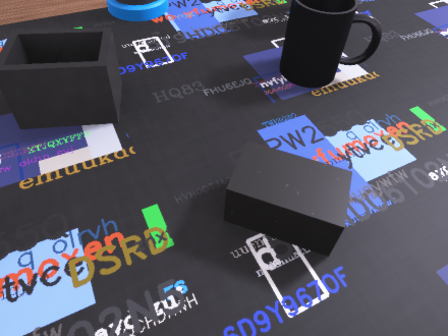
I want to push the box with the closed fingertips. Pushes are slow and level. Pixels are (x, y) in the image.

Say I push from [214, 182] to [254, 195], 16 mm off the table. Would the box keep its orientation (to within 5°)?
Yes.
